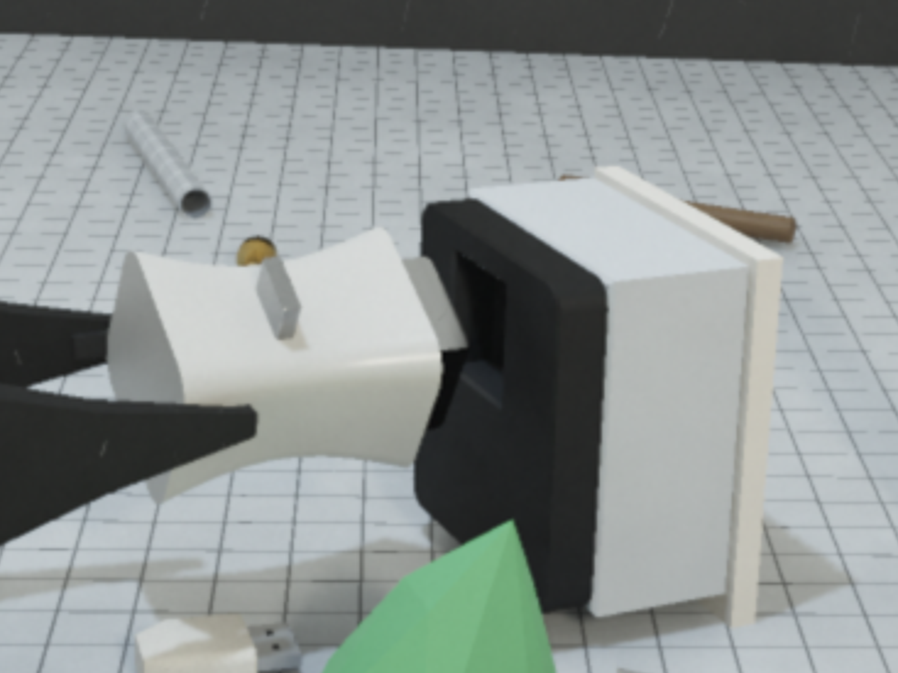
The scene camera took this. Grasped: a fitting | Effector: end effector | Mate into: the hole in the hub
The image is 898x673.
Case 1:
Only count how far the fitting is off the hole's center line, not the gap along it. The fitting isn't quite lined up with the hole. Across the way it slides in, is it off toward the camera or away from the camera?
toward
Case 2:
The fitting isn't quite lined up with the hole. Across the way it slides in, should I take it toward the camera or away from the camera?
away
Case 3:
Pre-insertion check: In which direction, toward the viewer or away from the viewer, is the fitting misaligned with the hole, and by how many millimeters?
Toward the viewer, 4 mm
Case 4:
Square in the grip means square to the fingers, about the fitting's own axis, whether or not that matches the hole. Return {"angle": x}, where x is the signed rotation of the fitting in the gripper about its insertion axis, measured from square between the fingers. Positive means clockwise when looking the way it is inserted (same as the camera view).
{"angle": 29}
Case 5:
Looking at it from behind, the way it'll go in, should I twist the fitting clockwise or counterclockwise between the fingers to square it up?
counterclockwise
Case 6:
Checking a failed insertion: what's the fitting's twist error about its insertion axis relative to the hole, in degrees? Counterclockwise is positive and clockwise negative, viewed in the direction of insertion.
-29°
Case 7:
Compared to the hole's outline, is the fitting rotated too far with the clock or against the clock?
with
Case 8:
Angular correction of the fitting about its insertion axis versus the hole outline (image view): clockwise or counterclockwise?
counterclockwise
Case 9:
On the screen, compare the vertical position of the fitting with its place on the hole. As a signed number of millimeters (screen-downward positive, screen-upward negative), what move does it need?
-2 mm
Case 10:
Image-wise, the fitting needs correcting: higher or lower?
Higher
